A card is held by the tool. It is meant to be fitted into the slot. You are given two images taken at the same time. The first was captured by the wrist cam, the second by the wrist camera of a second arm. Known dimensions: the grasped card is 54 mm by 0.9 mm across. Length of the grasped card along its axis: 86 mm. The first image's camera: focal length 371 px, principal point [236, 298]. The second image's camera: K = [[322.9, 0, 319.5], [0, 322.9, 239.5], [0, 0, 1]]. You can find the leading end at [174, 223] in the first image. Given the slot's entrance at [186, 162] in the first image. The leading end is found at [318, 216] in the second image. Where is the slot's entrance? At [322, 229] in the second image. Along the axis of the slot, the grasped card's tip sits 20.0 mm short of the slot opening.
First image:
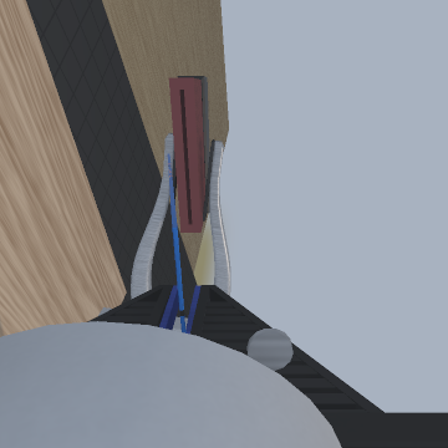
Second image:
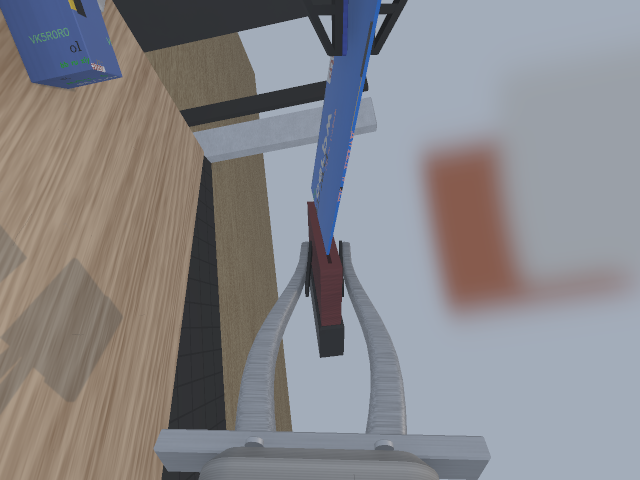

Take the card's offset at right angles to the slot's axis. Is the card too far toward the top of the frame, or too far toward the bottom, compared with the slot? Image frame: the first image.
Too far toward the bottom
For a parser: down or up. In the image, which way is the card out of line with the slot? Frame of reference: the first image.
down
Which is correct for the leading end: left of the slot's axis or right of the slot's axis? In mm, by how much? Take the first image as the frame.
left, 3.9 mm
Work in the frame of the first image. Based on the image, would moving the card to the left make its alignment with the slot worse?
Yes
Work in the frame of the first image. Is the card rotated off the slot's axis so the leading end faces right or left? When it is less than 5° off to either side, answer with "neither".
left
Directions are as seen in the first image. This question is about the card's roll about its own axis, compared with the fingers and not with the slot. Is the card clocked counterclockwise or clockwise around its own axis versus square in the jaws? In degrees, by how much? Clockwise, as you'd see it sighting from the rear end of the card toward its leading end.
0.0°
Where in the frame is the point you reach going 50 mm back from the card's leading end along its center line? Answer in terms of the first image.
[179, 276]
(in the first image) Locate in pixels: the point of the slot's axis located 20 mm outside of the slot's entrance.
[180, 171]
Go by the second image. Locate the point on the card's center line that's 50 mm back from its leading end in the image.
[340, 86]
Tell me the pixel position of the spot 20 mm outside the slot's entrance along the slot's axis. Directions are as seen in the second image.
[321, 194]
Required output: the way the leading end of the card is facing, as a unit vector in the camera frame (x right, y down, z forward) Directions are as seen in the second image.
[-0.15, 0.82, 0.55]
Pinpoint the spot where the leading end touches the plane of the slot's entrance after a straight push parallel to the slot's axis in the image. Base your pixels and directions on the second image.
[319, 254]
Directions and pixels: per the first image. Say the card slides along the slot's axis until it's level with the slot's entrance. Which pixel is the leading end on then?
[180, 209]
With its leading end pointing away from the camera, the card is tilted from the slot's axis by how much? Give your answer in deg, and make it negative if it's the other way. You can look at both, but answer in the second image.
-1.0
